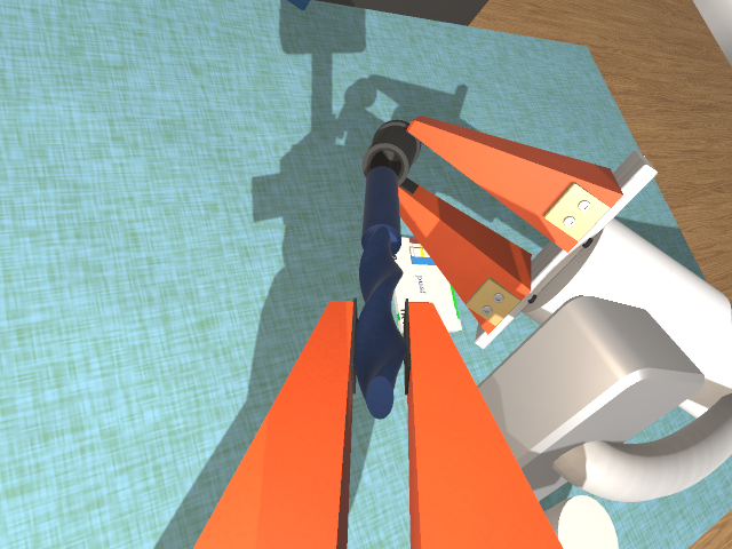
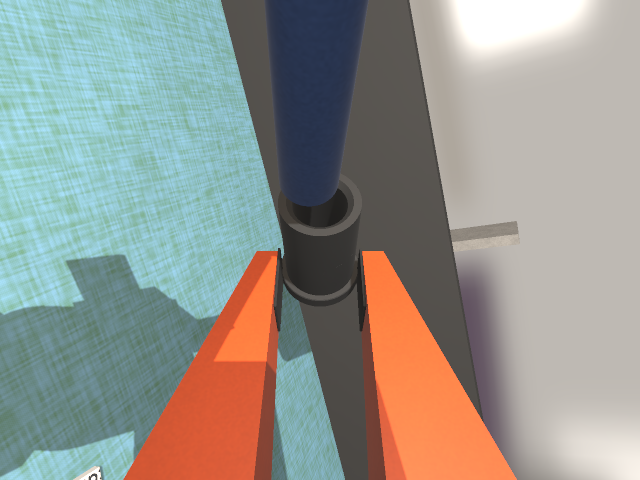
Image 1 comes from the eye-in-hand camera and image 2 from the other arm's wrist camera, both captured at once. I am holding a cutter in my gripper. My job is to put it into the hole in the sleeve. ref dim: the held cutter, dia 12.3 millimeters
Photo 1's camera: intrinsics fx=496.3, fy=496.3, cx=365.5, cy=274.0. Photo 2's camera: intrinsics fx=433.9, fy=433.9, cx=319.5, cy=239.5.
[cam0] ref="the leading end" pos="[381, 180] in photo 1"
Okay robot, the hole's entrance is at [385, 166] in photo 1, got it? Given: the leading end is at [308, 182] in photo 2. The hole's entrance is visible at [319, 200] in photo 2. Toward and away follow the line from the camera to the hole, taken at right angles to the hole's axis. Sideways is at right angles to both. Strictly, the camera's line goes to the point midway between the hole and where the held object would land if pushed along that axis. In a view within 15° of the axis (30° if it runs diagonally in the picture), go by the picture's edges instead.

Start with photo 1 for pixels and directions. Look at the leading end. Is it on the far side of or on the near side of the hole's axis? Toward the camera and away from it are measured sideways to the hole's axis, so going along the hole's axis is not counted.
Far side
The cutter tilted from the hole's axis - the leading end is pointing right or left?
Left
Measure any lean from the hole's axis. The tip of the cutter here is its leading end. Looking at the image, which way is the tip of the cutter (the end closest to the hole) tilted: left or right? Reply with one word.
left
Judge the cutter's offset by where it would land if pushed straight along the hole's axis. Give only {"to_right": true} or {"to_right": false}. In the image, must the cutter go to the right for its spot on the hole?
{"to_right": false}
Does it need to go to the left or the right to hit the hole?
left
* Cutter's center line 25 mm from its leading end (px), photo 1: [381, 207]
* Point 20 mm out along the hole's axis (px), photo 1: [376, 183]
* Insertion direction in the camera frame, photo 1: [0.20, -0.49, 0.85]
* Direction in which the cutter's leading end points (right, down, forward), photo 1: [0.03, -0.54, 0.84]
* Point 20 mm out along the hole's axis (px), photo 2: [319, 134]
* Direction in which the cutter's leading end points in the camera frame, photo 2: [-0.04, 0.39, 0.92]
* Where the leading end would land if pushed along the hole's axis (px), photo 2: [309, 206]
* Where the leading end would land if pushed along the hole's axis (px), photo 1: [385, 173]
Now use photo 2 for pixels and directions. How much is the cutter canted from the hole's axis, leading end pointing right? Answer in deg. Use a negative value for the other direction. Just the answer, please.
-2
